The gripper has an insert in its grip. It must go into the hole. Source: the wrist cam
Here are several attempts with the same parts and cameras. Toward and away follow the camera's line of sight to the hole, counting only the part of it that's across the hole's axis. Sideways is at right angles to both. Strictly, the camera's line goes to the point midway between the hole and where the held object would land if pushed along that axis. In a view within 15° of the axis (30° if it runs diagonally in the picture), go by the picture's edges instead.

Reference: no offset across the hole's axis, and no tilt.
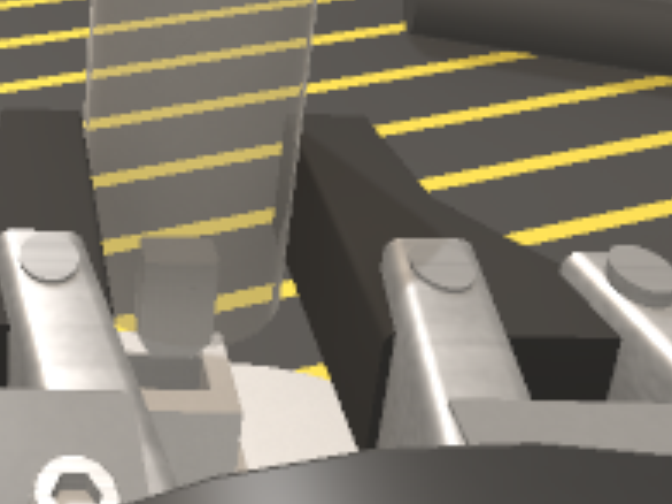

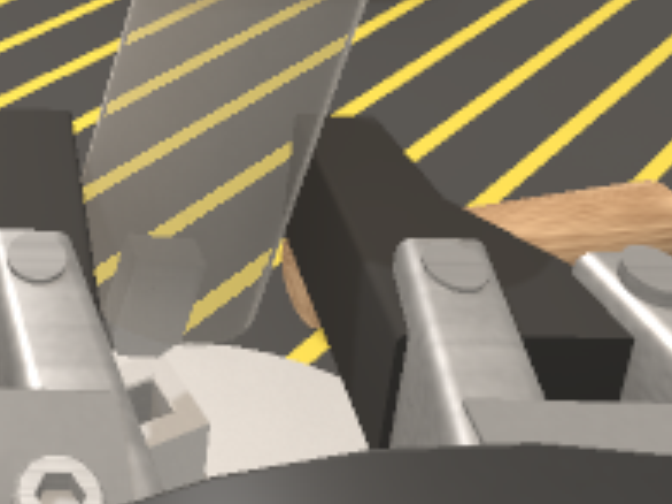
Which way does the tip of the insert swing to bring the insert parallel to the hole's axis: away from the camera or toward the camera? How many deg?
3.7 degrees away
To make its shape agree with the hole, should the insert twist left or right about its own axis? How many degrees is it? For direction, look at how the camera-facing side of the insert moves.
14.6 degrees right
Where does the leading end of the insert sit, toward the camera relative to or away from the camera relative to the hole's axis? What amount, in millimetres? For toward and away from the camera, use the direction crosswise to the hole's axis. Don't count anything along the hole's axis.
0.2 mm away
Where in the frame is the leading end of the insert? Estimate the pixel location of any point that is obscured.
(134, 348)

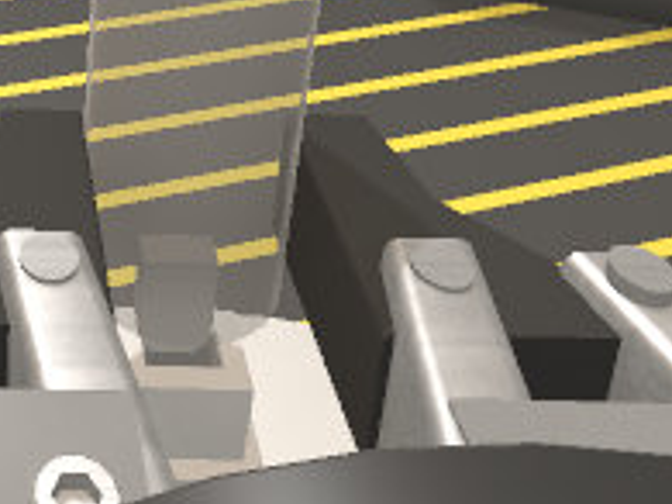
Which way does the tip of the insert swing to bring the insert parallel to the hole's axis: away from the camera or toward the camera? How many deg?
2.0 degrees away
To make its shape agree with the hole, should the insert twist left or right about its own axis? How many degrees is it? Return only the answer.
0.7 degrees left
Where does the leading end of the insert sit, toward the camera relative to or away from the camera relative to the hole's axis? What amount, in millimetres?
2.0 mm toward
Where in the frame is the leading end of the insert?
(169, 343)

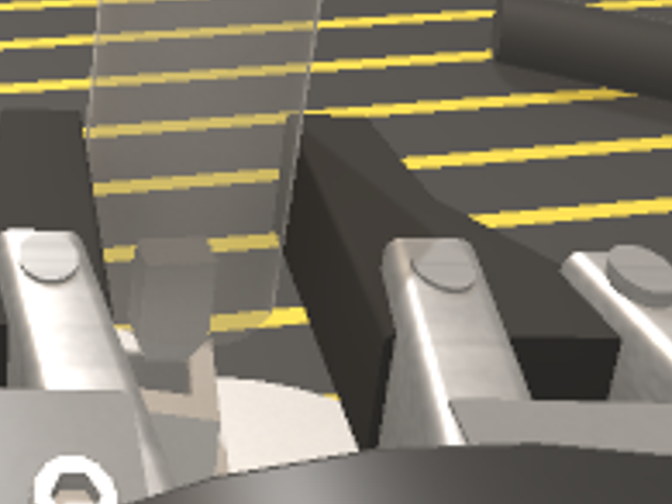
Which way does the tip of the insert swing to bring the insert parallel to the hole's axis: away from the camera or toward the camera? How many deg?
1.8 degrees away
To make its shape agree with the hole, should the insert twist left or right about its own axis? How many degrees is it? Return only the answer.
13.9 degrees left
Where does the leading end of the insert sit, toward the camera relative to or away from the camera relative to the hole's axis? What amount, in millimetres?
1.3 mm away
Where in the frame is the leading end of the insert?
(164, 352)

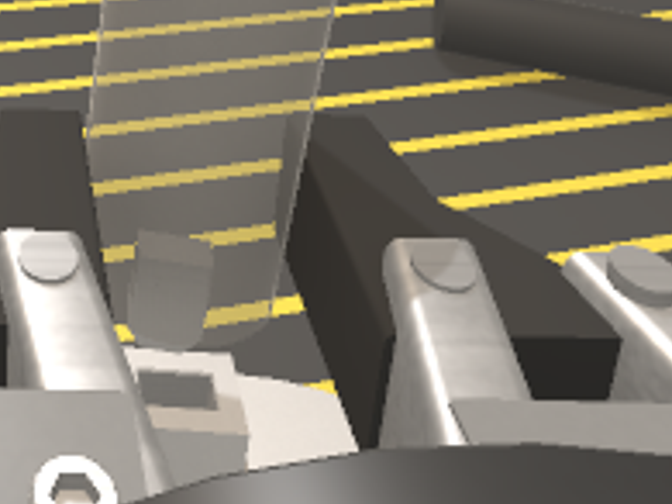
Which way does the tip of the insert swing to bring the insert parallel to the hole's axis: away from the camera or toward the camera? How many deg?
1.2 degrees toward
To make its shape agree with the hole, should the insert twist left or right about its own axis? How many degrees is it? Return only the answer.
4.3 degrees right
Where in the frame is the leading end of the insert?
(160, 342)

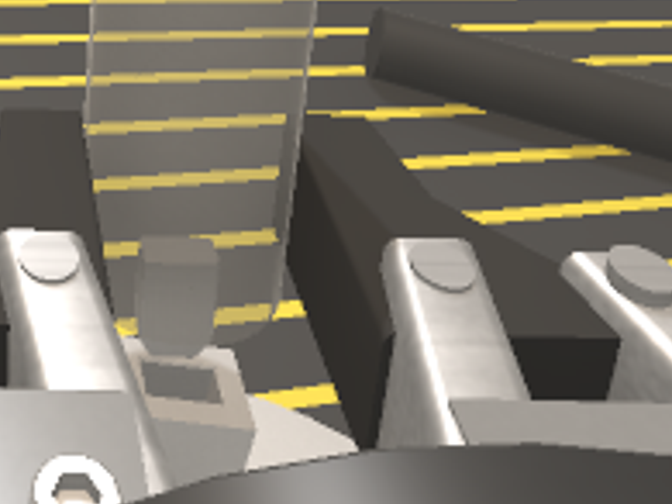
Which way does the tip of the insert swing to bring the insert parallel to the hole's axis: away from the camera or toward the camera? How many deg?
3.5 degrees toward
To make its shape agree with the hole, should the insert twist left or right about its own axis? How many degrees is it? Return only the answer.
1.0 degrees right
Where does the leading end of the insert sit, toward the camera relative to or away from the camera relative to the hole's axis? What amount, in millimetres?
0.5 mm away
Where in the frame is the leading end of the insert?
(170, 349)
